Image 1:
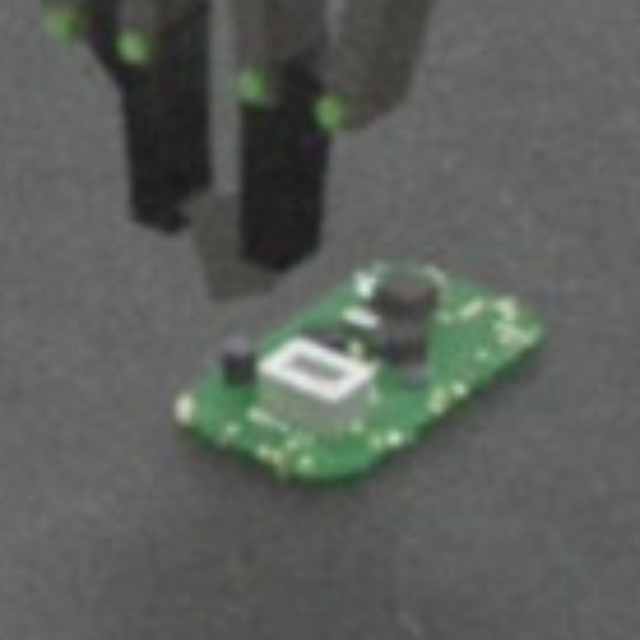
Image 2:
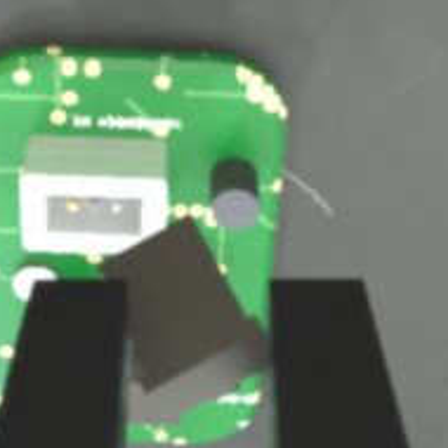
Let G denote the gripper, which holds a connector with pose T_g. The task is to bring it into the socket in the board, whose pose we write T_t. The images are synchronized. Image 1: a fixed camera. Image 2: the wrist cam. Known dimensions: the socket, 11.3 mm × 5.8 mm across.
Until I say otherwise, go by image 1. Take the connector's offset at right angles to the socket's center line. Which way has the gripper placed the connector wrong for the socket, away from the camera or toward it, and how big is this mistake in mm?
Toward the camera, 2.8 mm.
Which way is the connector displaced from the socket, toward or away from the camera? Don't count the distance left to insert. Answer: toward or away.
toward
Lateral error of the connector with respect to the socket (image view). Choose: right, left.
Left
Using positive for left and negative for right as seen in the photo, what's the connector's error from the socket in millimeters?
+11.2 mm
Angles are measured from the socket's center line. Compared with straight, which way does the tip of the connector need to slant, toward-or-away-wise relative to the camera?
Away from the camera
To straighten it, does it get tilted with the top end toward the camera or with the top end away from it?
Top toward
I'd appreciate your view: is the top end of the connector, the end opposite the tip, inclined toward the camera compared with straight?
No
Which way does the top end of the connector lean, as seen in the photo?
Left
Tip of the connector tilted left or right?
Right
